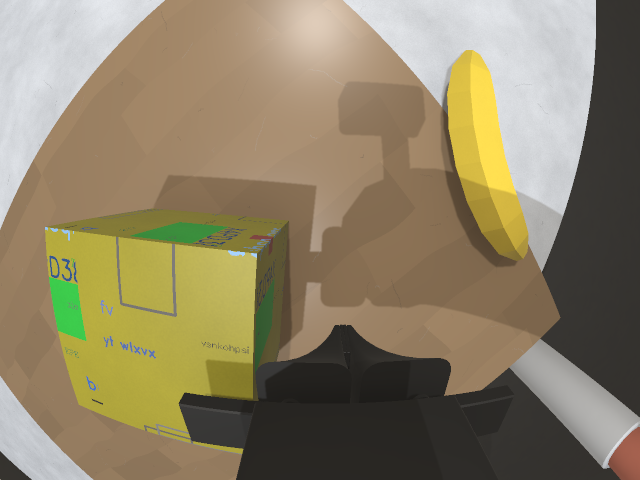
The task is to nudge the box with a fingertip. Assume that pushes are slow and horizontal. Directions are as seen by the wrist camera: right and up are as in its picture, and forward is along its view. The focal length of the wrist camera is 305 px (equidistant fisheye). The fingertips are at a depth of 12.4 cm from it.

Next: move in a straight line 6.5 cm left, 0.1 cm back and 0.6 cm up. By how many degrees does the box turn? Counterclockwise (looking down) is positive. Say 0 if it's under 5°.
0

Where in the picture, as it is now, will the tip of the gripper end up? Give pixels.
(194, 320)

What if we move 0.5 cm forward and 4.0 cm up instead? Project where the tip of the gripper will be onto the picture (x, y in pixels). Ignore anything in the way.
(342, 243)
